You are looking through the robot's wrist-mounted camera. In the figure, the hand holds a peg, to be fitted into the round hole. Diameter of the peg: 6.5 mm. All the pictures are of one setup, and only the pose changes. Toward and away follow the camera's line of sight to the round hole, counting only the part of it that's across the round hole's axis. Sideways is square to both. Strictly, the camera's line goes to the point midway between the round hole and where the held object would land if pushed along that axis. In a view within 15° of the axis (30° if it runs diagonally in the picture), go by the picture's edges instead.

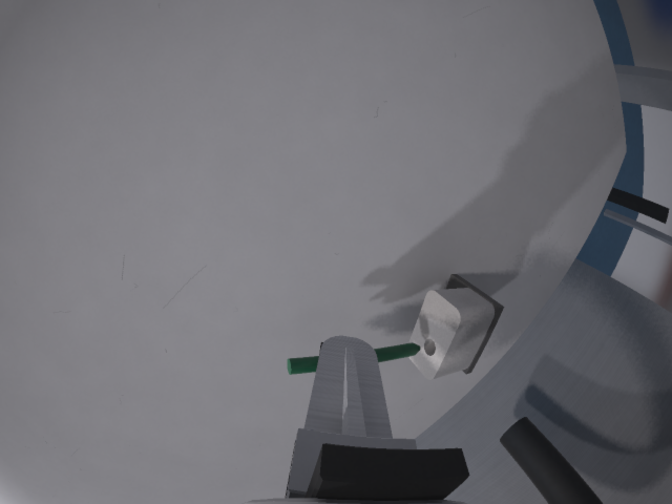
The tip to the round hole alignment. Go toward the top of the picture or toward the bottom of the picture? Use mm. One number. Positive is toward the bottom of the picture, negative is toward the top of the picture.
+0.7
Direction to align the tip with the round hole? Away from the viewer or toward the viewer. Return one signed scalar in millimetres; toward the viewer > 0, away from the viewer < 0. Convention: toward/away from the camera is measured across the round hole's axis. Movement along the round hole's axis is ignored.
+1.7
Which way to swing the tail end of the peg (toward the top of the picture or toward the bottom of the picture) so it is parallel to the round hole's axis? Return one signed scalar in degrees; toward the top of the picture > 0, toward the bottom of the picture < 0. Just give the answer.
0
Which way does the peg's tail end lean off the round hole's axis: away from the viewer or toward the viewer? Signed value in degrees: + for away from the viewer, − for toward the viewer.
0
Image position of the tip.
(418, 347)
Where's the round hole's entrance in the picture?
(429, 347)
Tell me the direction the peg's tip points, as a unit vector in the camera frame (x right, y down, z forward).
[0.92, 0.04, 0.39]

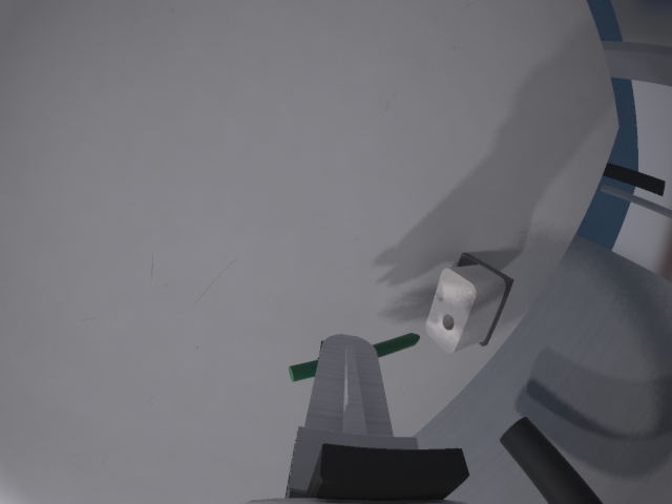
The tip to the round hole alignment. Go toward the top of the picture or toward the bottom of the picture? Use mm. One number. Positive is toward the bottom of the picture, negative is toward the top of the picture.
-3.3
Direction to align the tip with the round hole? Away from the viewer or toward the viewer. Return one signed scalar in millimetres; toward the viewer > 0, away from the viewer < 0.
+1.5
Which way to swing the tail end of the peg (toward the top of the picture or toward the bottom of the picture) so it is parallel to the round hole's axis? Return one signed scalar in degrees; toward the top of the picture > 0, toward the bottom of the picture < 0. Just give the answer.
+4
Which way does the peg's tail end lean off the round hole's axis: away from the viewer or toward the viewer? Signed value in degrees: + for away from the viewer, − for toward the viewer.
-1
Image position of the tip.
(418, 337)
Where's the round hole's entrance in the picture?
(448, 322)
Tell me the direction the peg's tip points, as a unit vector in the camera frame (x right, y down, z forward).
[0.90, -0.09, 0.42]

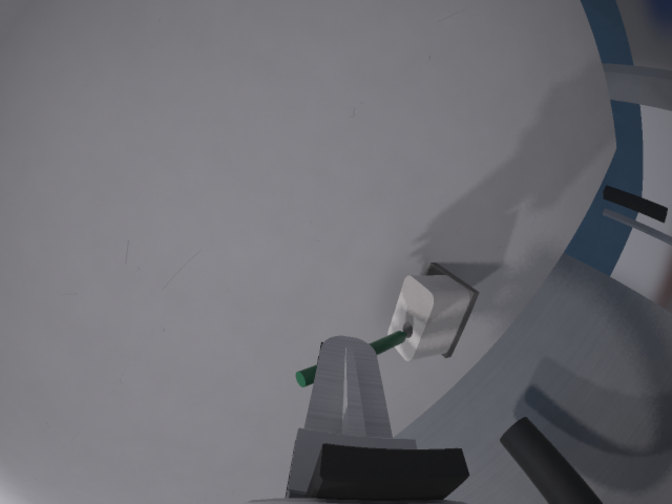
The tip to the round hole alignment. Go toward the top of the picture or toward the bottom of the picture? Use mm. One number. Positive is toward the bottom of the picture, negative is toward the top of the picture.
-2.2
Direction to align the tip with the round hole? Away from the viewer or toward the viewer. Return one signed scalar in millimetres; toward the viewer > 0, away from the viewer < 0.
-0.9
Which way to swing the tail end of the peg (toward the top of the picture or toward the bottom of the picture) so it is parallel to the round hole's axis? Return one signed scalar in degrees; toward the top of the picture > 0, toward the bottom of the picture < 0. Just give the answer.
+12
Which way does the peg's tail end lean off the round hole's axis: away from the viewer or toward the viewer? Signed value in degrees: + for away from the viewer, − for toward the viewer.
-15
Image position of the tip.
(404, 334)
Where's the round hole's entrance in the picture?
(407, 329)
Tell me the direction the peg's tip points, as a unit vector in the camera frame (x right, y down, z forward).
[0.77, -0.07, 0.64]

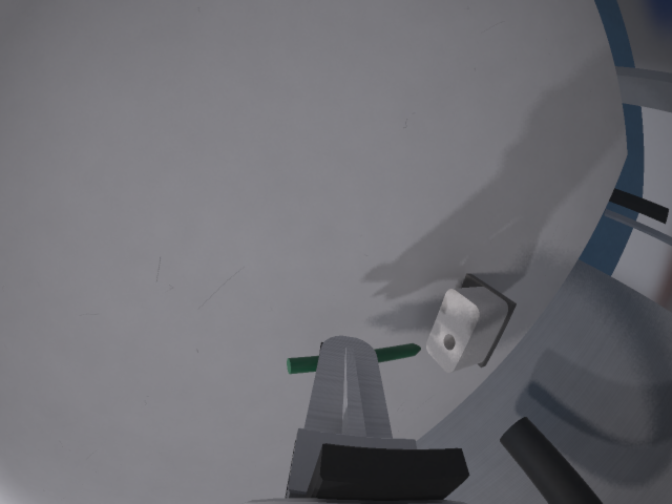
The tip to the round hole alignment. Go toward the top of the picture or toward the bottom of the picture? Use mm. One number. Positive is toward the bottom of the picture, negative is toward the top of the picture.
0.0
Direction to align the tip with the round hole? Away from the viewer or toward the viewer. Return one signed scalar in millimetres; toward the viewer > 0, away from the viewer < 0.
0.0
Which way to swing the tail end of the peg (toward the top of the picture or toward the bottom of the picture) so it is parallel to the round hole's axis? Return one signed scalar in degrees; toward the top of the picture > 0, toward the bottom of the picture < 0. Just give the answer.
0
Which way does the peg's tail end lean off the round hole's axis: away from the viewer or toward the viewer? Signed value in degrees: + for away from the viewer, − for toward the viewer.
0
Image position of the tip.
(419, 348)
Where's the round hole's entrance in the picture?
(449, 342)
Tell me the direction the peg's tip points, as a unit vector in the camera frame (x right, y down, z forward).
[0.93, 0.04, 0.38]

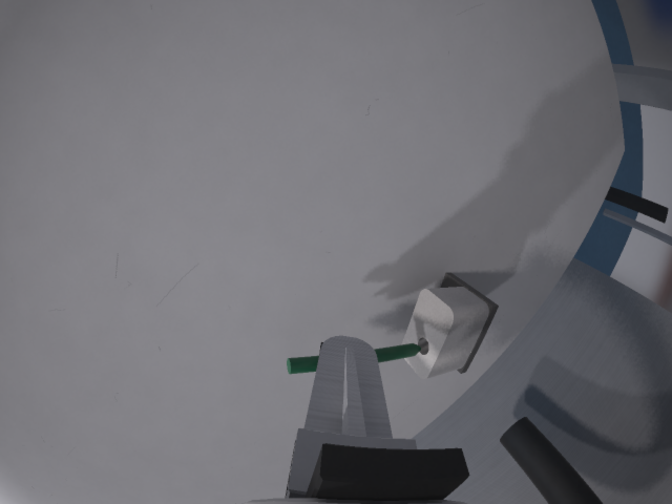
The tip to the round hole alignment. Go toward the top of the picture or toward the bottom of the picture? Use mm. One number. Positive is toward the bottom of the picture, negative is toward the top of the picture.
-0.6
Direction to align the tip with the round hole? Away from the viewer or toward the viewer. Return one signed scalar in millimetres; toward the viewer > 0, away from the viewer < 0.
+0.5
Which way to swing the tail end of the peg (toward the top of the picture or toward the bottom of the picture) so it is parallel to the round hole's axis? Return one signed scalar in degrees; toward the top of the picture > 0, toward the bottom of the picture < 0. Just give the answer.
0
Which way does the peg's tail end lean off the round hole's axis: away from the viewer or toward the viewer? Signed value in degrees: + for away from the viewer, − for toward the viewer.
0
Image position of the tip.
(419, 348)
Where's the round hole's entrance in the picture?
(423, 346)
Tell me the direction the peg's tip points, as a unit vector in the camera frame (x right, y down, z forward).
[0.93, 0.04, 0.38]

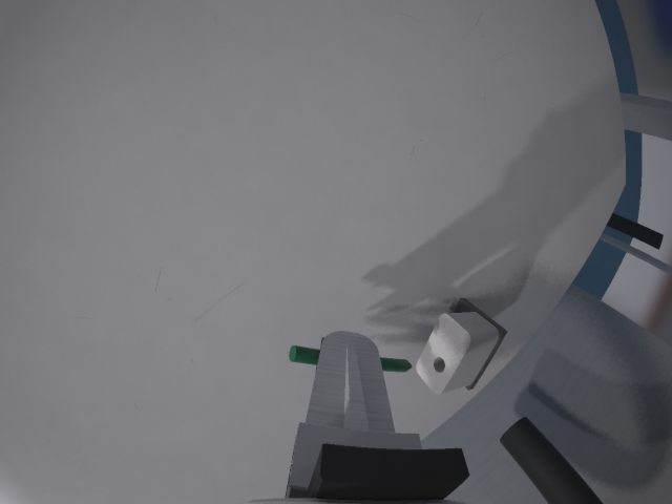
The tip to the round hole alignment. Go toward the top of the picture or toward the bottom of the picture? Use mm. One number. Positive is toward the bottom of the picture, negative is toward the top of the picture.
+2.1
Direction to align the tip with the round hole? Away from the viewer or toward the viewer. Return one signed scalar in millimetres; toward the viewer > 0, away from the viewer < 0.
+0.6
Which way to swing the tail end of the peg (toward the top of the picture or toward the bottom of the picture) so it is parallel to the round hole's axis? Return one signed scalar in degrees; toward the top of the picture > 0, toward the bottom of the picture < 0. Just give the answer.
-8
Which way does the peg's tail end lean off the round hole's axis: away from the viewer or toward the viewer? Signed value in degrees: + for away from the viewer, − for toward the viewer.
-9
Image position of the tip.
(409, 366)
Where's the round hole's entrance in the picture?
(439, 365)
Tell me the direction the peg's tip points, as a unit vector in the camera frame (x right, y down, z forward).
[0.84, 0.30, 0.45]

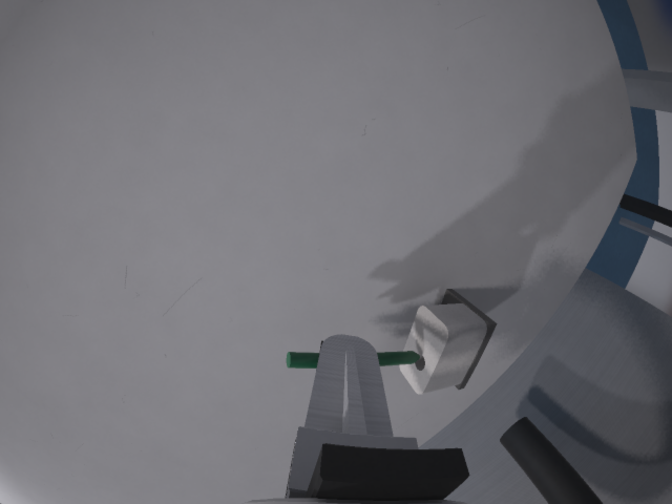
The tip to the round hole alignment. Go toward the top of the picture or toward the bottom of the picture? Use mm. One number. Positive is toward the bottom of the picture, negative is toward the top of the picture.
+2.7
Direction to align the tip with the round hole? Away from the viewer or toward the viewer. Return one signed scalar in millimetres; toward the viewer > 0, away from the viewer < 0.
-1.7
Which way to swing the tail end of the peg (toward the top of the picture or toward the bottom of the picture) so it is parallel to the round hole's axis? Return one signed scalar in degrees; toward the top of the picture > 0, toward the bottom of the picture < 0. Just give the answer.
-3
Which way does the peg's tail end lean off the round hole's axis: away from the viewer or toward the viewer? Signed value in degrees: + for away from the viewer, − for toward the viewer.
-4
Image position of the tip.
(418, 356)
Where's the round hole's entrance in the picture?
(419, 362)
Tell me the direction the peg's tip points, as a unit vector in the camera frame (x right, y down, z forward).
[0.92, 0.14, 0.36]

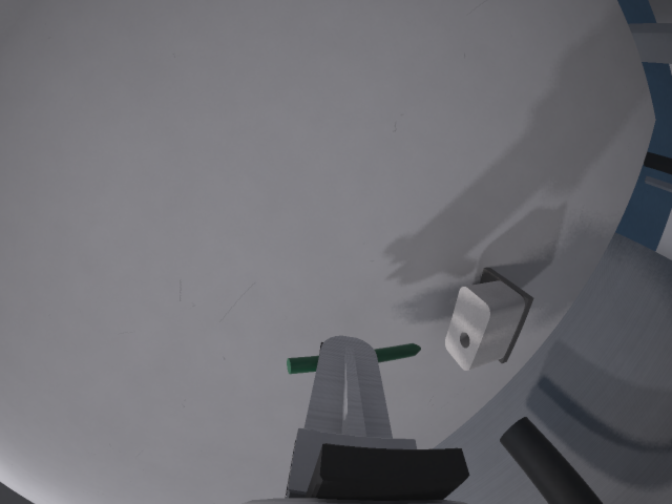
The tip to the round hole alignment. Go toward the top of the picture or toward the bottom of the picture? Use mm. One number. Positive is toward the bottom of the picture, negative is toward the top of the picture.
+1.3
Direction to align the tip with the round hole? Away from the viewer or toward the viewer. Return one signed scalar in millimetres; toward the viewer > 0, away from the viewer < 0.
+1.4
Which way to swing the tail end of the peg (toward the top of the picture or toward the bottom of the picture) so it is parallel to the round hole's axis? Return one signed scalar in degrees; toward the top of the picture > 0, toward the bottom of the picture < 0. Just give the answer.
-1
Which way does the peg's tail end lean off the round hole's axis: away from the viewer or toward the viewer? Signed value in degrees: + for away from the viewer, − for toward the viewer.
-11
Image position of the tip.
(419, 348)
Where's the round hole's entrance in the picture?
(464, 340)
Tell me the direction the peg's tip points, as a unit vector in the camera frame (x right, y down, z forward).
[0.93, 0.04, 0.38]
